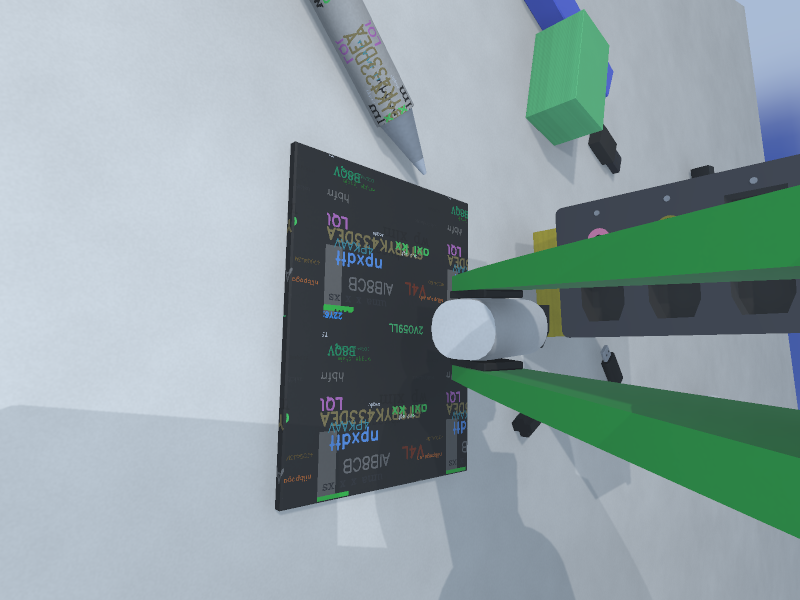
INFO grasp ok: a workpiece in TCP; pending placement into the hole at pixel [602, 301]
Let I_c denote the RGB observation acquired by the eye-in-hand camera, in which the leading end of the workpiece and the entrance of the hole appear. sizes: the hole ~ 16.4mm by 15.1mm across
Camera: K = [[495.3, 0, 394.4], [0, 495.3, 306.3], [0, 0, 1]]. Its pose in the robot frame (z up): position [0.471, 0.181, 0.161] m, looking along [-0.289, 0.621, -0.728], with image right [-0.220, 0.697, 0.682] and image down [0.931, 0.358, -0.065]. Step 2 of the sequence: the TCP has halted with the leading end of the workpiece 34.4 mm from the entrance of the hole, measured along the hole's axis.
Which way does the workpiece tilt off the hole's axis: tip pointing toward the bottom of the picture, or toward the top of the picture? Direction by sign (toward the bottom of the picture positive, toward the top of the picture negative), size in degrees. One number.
0.0

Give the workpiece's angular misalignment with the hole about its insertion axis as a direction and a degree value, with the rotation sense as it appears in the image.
clockwise 3.7 deg

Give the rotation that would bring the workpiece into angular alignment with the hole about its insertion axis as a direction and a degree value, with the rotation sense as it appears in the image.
anticlockwise 3.7 deg

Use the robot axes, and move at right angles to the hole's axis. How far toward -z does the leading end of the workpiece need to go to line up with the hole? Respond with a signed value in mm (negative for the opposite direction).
-11

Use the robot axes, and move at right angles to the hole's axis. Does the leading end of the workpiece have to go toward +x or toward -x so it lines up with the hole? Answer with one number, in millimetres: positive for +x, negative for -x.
-8

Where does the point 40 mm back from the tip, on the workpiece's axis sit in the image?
[466, 329]

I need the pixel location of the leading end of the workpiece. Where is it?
[528, 325]

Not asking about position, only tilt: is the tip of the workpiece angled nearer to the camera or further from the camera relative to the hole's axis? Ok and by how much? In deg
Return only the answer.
Further, 6.4°

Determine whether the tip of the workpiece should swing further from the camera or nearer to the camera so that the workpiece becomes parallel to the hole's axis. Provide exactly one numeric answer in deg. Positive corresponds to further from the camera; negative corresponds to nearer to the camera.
-6.4

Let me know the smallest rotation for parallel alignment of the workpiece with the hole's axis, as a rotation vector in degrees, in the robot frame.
[6, 2, 0]

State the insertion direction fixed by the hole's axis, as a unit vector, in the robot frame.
[-0.36, 0.93, 0.00]

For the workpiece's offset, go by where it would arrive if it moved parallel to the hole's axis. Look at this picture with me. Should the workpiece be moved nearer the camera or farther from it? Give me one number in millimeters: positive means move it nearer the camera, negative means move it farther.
+11 mm

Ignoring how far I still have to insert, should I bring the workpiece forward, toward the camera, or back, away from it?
I should bring it forward.

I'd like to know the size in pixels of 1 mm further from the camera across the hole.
2.6

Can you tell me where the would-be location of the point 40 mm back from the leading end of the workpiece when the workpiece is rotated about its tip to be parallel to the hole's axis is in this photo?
[453, 329]

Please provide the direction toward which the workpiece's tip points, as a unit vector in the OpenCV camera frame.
[0.65, 0.00, 0.76]

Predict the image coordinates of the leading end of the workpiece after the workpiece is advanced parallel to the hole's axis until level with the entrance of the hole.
[575, 323]
